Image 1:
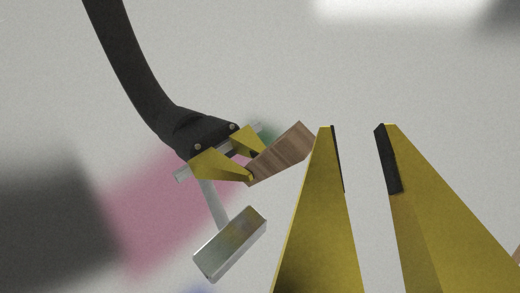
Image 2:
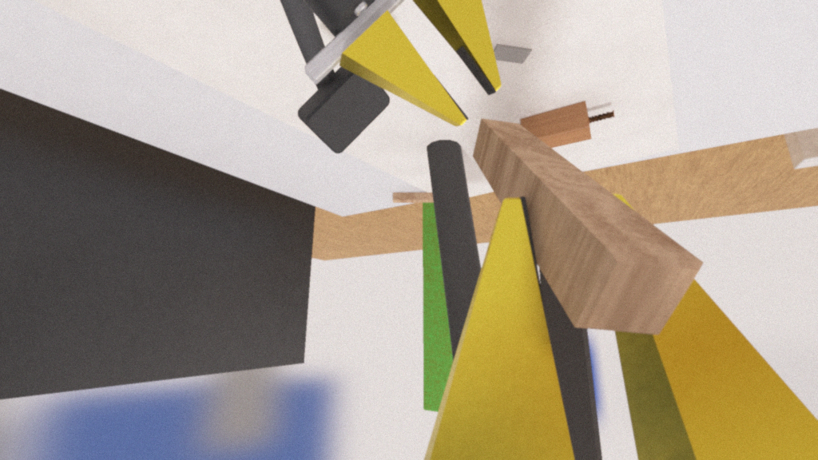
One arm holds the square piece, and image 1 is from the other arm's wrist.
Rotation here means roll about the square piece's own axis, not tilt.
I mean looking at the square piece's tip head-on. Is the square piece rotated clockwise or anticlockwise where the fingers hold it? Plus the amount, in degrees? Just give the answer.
11 deg anticlockwise
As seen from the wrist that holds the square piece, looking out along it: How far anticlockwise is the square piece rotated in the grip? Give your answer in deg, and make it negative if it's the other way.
-11
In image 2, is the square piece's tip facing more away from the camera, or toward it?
Away
